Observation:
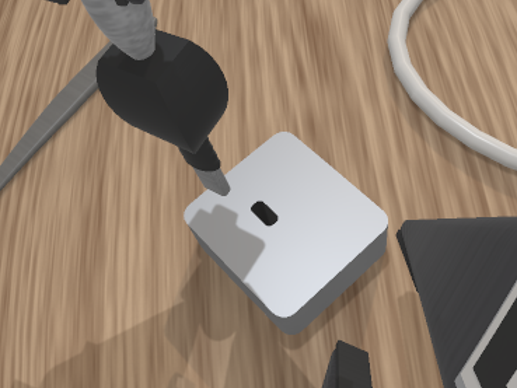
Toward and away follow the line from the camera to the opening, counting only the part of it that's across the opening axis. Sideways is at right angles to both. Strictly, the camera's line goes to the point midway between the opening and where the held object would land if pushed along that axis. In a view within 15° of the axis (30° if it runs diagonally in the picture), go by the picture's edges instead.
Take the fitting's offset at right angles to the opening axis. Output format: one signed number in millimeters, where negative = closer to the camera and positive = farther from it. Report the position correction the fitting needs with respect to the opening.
-6.7
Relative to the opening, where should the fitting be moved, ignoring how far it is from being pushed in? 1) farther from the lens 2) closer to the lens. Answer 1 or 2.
2
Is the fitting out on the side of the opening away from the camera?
Yes
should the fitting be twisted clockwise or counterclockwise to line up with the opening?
clockwise
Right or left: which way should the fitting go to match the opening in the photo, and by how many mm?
Right, 9.1 mm
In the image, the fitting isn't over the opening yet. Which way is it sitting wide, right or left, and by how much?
Left, 9.1 mm
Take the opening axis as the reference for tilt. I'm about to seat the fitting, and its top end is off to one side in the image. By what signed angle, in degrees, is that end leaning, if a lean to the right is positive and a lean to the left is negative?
-3°
